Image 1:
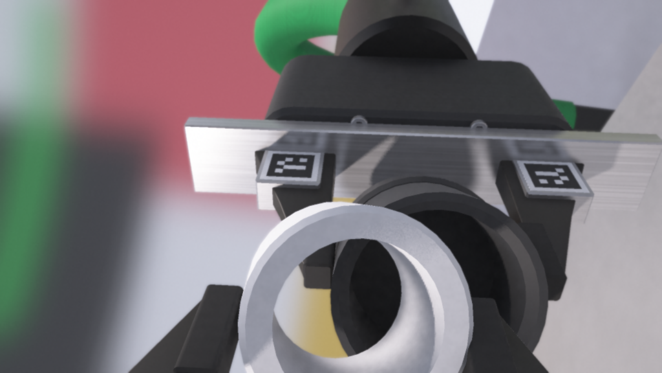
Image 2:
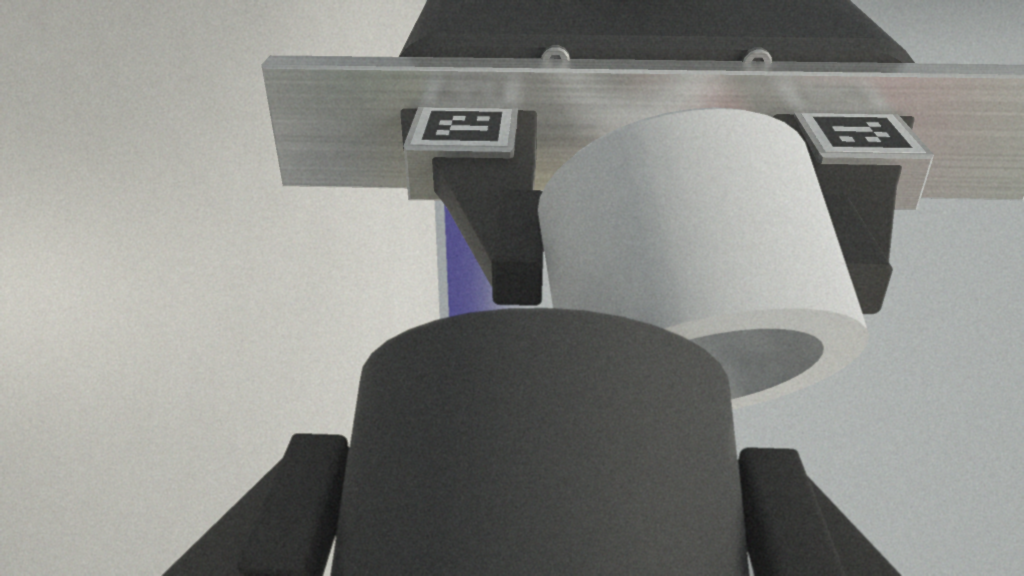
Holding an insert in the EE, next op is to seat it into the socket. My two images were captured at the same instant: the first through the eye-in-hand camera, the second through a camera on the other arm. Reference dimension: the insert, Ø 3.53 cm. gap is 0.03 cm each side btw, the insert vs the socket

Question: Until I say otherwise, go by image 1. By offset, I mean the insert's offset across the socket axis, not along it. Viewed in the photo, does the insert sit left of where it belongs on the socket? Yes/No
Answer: Yes

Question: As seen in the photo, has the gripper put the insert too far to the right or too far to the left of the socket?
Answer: It has put it too far to the left.

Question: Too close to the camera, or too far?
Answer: Too close.

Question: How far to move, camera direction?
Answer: 7 mm away from the camera.

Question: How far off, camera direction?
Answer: 7 mm too close to the camera.

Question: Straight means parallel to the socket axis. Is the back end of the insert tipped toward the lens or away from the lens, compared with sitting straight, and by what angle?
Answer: Toward the lens, 3°

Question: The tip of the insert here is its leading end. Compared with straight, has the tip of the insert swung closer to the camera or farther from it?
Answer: farther

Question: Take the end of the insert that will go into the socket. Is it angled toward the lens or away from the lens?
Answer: Away from the lens

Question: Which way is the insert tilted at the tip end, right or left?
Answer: Left
